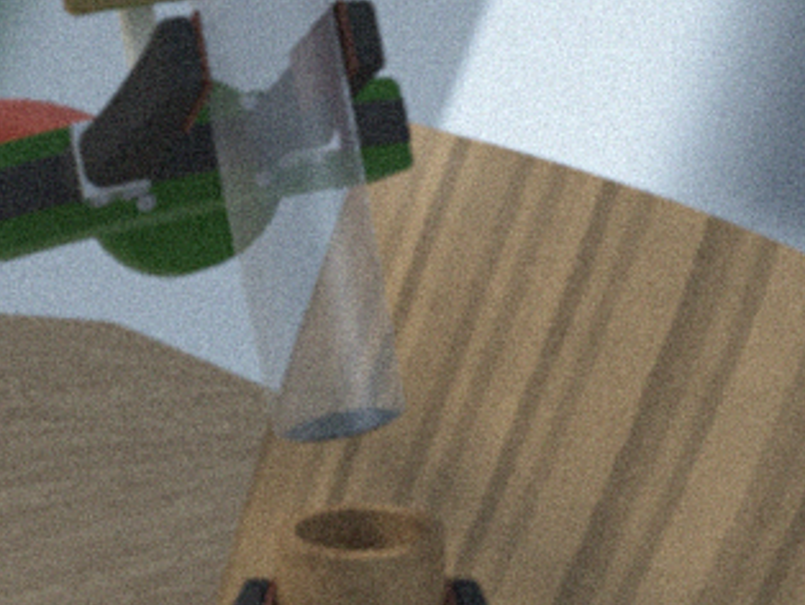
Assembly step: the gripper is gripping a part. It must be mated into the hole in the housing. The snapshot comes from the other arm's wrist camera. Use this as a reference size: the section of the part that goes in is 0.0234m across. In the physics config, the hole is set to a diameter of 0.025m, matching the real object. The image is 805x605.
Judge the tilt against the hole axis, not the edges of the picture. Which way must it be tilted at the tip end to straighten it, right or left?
left

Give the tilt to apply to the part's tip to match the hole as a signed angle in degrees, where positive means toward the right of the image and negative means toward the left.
-10°

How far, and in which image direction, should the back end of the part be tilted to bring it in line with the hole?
10° to the right

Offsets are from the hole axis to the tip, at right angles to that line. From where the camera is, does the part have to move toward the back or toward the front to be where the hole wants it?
back

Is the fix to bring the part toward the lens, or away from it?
Away from the lens, 4.0 mm.

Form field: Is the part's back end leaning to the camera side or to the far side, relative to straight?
The back end leans 3° to the camera side.

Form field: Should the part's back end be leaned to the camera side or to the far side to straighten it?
The back end should be leaned 3° to the far side.

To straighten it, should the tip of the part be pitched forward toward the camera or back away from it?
The tip should be pitched forward toward the camera.

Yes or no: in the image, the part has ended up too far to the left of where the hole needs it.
Yes

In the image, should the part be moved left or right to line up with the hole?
Right

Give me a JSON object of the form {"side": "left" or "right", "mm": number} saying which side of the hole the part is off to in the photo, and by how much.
{"side": "left", "mm": 3.3}
